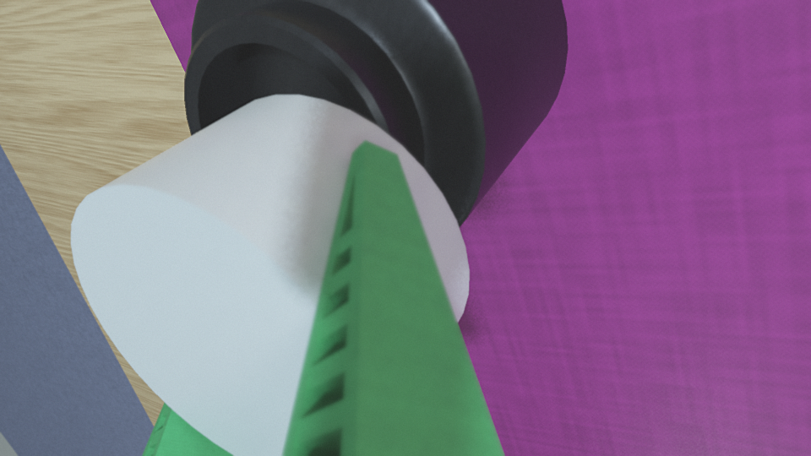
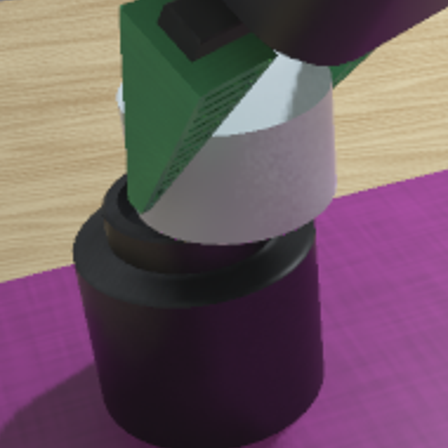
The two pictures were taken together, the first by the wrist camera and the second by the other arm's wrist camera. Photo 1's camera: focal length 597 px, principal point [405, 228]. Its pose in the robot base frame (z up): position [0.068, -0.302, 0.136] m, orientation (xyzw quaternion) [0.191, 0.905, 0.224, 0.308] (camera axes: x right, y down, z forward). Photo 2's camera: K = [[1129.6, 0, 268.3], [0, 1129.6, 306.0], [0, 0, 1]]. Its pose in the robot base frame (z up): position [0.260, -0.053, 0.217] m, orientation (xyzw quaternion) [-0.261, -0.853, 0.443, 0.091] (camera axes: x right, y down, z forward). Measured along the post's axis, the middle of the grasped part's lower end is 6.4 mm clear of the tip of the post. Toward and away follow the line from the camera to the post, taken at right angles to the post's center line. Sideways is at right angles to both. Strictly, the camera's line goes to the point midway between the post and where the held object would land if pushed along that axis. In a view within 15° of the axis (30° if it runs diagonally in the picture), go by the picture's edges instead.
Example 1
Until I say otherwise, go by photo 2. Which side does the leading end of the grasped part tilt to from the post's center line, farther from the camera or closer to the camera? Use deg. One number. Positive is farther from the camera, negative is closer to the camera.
0

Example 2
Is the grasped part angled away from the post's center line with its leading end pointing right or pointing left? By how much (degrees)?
0 degrees

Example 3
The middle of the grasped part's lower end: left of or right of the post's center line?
right

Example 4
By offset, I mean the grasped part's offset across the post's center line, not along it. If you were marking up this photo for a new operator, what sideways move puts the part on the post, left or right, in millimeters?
Left, 12 mm

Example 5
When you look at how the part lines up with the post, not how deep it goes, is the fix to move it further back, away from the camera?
Yes

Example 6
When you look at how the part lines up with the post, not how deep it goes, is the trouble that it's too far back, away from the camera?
No
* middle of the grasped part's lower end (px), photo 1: [330, 238]
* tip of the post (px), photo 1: [281, 150]
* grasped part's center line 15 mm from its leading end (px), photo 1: [276, 290]
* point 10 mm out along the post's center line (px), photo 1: [244, 176]
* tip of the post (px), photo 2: [188, 192]
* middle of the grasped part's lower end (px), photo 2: [235, 189]
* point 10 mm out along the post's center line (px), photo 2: [183, 160]
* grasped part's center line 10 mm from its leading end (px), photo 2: [231, 154]
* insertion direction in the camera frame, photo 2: [0.08, 0.80, 0.59]
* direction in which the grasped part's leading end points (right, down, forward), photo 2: [0.08, 0.80, 0.59]
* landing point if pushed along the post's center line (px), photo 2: [237, 210]
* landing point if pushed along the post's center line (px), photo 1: [350, 219]

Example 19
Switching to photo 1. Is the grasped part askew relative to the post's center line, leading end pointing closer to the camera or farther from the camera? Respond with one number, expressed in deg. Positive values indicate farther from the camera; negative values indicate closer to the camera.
0
